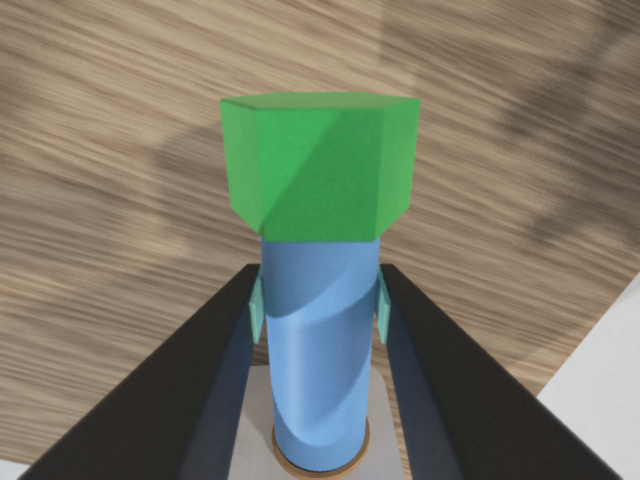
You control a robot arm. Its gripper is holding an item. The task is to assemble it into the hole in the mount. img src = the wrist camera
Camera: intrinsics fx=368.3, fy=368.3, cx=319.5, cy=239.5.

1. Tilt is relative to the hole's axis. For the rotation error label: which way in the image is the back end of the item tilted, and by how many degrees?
Right, 4°
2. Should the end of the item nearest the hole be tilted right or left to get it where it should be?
right
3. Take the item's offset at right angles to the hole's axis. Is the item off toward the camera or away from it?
toward
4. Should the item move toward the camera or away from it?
away
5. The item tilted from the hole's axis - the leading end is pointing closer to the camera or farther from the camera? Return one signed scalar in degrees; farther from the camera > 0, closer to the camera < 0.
1
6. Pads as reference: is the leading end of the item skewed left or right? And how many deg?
0 degrees
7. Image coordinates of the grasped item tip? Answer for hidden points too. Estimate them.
[319, 431]
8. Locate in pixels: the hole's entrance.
[320, 428]
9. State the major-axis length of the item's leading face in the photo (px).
76
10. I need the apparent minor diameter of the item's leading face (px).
68
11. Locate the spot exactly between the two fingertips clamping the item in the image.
[319, 279]
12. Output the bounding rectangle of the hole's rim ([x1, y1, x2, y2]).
[276, 393, 364, 472]
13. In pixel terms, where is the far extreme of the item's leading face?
[316, 400]
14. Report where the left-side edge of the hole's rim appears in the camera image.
[276, 434]
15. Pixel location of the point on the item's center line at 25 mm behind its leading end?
[319, 370]
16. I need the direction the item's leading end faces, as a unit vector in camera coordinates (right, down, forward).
[0.00, 0.90, 0.43]
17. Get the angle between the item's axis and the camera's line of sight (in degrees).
37
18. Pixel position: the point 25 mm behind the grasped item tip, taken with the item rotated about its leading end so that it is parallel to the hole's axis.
[313, 370]
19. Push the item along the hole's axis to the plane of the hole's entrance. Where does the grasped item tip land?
[320, 433]
